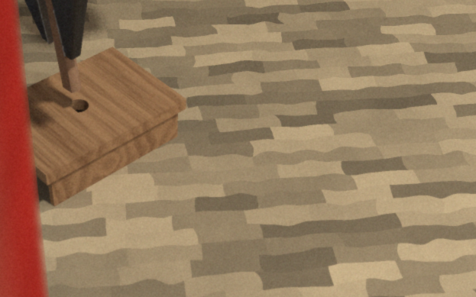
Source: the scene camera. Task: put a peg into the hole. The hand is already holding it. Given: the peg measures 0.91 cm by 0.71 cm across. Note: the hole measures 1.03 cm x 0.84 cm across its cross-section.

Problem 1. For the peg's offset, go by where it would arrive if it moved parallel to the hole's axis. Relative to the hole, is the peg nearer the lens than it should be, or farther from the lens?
Nearer

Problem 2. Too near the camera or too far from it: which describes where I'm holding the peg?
Too near the camera.

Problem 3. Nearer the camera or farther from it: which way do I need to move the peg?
Farther from it.

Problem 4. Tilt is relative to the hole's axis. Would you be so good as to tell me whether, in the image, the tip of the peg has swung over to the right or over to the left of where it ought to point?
It has swung 5° over to the right.

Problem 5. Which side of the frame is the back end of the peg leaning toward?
Left

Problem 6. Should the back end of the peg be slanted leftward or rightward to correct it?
It should be slanted rightward.

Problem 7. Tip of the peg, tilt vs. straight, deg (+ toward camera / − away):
5°

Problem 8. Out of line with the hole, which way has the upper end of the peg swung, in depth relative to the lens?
Away from the lens

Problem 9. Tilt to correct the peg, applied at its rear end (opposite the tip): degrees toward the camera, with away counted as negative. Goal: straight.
5°

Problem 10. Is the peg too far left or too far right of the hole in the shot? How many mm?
Left, 2 mm

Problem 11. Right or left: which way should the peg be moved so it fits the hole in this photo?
right
